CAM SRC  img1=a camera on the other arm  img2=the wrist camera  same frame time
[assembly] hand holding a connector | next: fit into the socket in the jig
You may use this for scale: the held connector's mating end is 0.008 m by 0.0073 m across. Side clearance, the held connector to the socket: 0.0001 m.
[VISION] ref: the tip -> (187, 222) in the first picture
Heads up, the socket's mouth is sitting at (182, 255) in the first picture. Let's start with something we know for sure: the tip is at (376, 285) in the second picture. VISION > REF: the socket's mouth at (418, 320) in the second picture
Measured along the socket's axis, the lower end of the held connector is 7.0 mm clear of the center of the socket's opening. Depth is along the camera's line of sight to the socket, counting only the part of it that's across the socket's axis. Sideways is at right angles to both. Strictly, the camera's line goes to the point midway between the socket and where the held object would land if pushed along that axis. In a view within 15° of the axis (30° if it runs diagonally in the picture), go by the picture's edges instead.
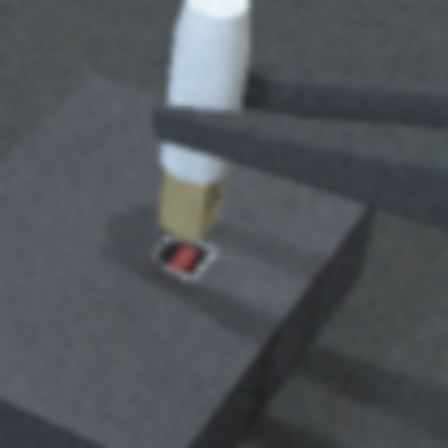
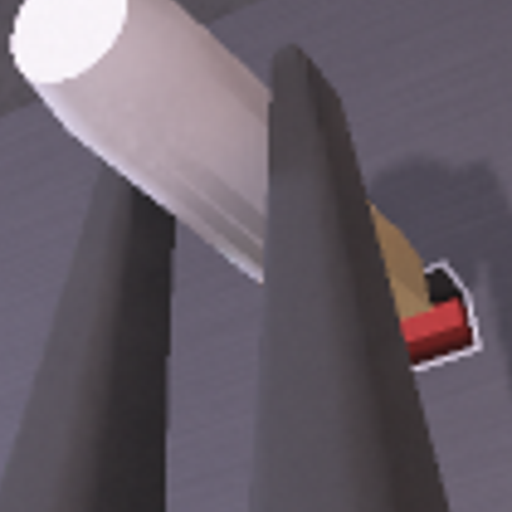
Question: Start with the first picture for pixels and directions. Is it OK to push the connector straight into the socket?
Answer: Yes. It's lined up and straight, so push it straight in.
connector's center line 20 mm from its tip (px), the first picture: (201, 121)
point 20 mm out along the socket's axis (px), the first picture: (195, 157)
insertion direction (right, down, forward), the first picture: [0.01, 0.64, 0.77]
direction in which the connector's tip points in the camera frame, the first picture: [0.00, 0.64, 0.77]
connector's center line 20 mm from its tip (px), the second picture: (244, 171)
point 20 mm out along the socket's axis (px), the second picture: (292, 213)
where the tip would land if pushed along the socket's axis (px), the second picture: (417, 320)
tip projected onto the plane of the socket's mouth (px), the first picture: (183, 256)
